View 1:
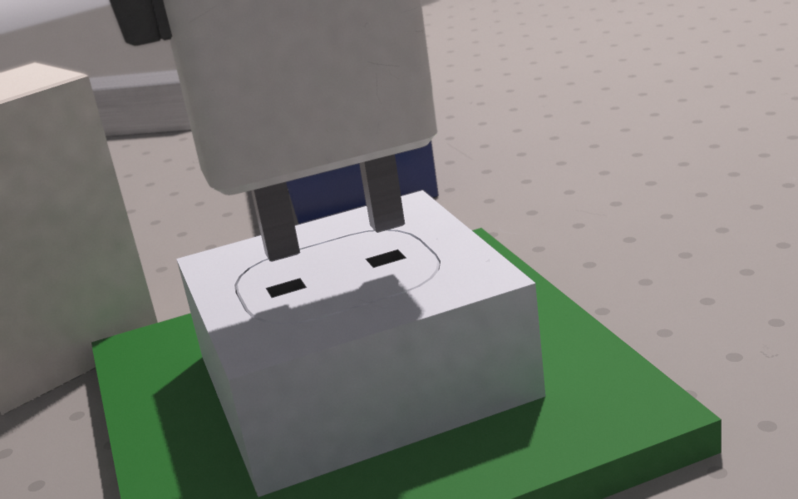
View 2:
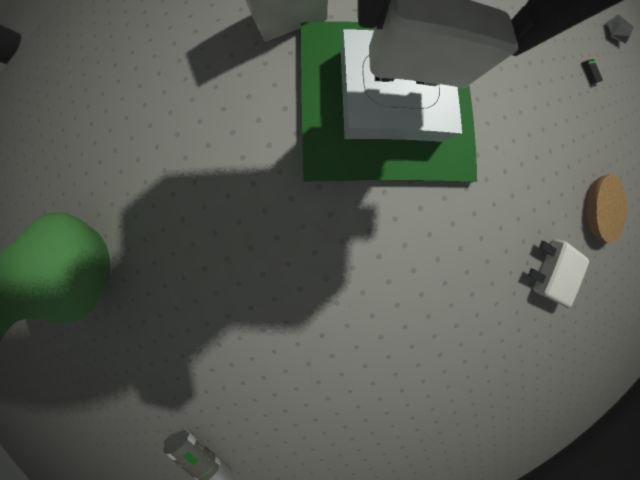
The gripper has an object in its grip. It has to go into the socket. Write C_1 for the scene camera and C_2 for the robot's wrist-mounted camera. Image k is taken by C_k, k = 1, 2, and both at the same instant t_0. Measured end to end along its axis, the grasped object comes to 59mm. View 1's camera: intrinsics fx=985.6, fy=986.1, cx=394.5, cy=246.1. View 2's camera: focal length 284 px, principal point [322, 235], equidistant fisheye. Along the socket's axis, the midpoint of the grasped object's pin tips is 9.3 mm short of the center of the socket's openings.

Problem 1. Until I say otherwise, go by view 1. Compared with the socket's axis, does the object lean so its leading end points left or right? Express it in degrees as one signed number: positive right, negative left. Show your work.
Leading end at [336, 240]
30 mm back along its center line: [309, 96]
If it were straight, that would be at [309, 96]
The difference has a component of 0.0 px right
At about 5.36 px/mm, that's 0.0 / 5.36 = 0.0 mm
Its back end leans asin(0.0 / 30) = 0° that way
Answer: 0

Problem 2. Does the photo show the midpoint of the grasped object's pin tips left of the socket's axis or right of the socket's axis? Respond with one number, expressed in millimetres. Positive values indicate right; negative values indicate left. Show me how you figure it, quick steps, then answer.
Leading end at [336, 240], socket at [336, 272]
Gap along the axis ≈ 9.3 mm
Pushed straight in, it lands at [343, 281]
Its miss has a component of 5.3 px right
Scale that way ≈ 4.87 px/mm
Offset = 5.3 / 4.87 = 1.1 mm
Answer: 1.1

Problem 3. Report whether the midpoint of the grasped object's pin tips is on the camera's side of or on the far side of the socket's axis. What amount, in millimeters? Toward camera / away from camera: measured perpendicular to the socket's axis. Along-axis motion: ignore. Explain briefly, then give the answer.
View 1: leading end at [336, 240], socket at [336, 272]
View 2: leading end at [408, 80], socket at [402, 78]
Let g be the gap along the axis, d the offset away from view 1's camera, and s the offset to the right in view 1
s ≈ 1.1 mm
In view 1 it looks 6.3 mm out along the axis: 0.9 g + 0.44 d = 6.3
In view 2 it looks 1.0 mm out along the axis: 0.48 g + 0.81 d + 0.33 s = 1.0
Solving: g = 9.3 mm, d = -4.7 mm
Answer: 4.7 mm to the camera's side

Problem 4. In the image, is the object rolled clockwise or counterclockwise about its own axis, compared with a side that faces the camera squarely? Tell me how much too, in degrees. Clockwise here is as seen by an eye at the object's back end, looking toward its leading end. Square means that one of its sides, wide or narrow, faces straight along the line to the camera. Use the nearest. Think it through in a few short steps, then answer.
Across its leading end, its midline runs from [267, 259] to [402, 222]
Square to the camera, that would run from [266, 253] to [405, 228]
So it's rolled about 12° counterclockwise
Answer: 12° counterclockwise
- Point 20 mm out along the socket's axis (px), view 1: [320, 184]
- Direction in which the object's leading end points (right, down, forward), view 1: [0.14, 0.89, 0.43]
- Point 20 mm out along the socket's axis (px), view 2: [413, 62]
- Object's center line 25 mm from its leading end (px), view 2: [425, 57]
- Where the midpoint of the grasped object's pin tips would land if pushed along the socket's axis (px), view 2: [403, 86]
